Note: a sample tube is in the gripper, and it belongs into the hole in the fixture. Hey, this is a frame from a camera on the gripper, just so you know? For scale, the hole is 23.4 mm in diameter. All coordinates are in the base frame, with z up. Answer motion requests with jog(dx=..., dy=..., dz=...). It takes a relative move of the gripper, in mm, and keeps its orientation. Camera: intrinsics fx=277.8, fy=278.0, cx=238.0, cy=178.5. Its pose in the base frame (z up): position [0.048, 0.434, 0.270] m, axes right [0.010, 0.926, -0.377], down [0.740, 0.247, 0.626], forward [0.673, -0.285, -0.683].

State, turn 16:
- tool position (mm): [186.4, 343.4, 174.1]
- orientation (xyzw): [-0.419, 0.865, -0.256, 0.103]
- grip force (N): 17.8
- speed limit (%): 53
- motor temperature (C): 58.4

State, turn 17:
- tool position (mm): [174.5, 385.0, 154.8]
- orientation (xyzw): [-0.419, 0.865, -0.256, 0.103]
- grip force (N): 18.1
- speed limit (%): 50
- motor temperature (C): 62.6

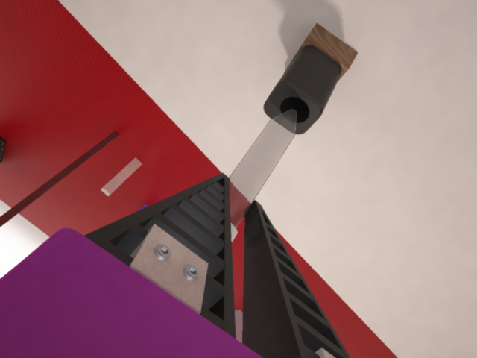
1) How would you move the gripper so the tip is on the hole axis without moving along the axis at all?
jog(dx=0.2, dy=0.2, dz=0.0)

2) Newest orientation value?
[-0.419, 0.865, -0.256, 0.103]

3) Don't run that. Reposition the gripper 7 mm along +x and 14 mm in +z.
jog(dx=7.0, dy=0.0, dz=14.0)
